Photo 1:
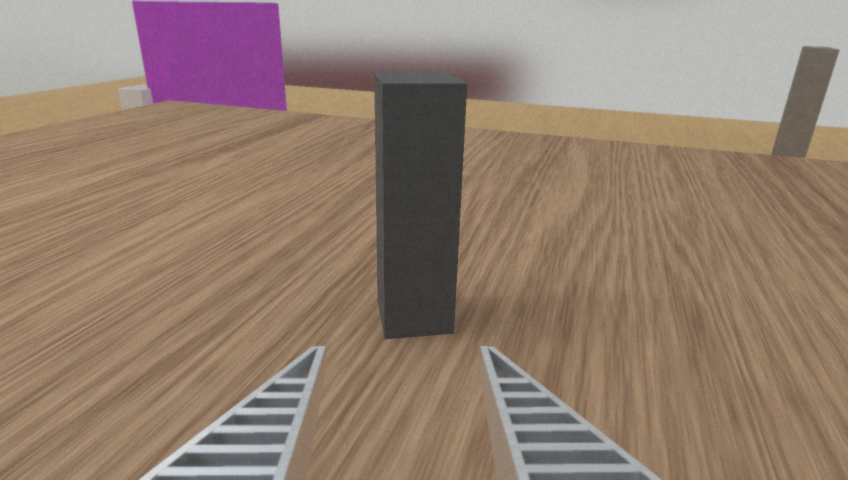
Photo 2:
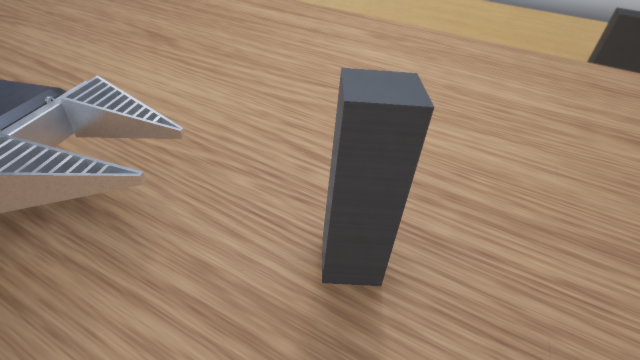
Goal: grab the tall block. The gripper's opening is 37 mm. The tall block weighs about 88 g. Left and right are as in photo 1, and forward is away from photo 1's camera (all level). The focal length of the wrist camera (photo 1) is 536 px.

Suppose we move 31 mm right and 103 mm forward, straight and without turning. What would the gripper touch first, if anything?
The tall block

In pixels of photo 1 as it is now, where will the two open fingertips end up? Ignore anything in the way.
[441, 207] and [529, 208]

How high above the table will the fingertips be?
52 mm

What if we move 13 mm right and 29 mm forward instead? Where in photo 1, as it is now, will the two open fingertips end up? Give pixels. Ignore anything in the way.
[389, 296] and [516, 297]

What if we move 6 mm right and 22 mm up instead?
[345, 276] and [509, 276]

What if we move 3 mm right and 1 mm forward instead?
[338, 353] and [490, 353]

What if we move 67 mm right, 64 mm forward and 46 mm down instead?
[534, 356] and [629, 356]

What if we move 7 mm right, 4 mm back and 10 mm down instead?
[356, 401] and [508, 401]

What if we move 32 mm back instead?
[297, 456] and [495, 455]
